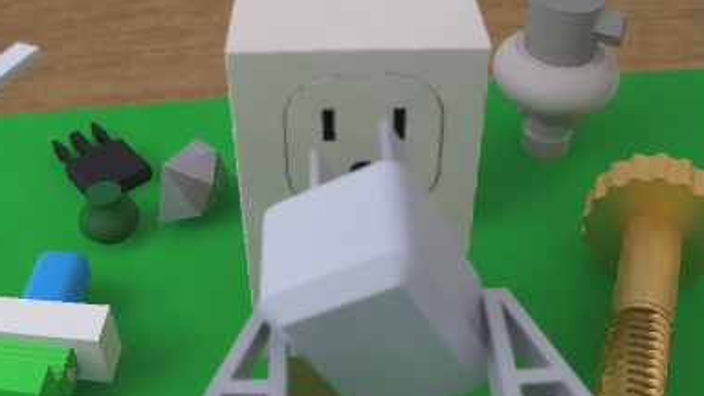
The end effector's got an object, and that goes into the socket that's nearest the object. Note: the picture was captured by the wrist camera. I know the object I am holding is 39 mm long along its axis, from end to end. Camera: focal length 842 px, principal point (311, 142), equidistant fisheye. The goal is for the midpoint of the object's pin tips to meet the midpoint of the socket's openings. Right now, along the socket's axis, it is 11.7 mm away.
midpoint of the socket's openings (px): (363, 147)
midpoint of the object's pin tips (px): (370, 166)
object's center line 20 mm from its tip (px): (377, 255)
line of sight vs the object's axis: 42°
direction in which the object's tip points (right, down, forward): [-0.01, -0.65, 0.76]
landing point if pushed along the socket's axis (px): (367, 126)
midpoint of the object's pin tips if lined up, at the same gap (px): (366, 188)
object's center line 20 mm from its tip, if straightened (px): (376, 249)
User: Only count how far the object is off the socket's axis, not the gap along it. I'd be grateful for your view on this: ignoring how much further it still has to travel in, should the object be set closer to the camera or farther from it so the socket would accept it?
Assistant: farther
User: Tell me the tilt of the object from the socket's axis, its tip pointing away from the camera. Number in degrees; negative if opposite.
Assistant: -4
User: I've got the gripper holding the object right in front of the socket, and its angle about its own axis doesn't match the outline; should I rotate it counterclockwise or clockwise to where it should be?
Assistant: Rotate it 28° clockwise.
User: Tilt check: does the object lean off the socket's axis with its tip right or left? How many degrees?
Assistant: 0°
